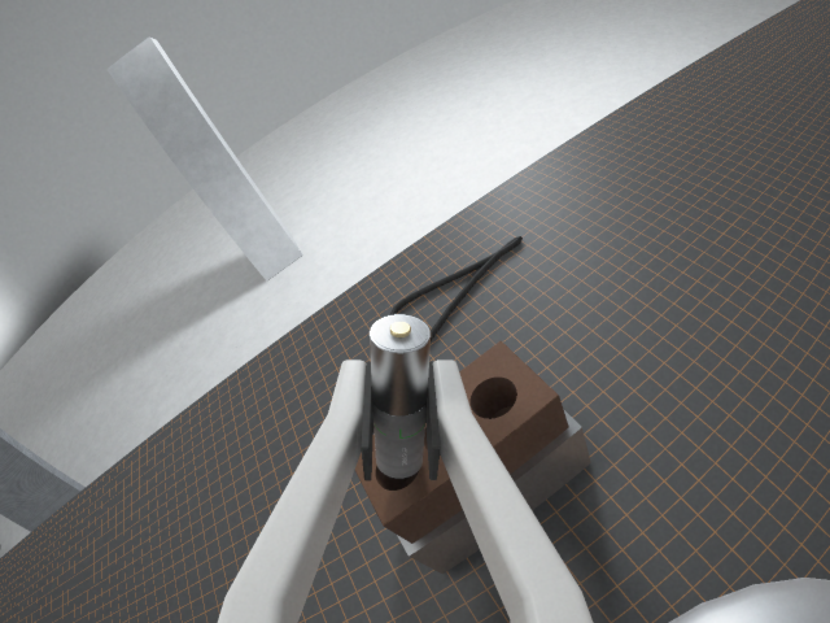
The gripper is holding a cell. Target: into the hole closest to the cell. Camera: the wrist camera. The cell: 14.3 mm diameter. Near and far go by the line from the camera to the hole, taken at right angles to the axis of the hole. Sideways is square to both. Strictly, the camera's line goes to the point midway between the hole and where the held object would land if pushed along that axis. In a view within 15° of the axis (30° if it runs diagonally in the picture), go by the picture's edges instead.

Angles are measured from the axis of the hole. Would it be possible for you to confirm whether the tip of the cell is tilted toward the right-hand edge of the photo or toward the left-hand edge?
It is tilted toward the left-hand edge.
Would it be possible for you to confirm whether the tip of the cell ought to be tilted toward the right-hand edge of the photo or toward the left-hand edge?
It ought to be tilted toward the right-hand edge.
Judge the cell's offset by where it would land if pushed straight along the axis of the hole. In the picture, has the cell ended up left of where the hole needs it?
No
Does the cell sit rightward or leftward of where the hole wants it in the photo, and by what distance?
Rightward, 2.4 mm
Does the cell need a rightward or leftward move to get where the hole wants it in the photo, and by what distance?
Leftward, 2.4 mm
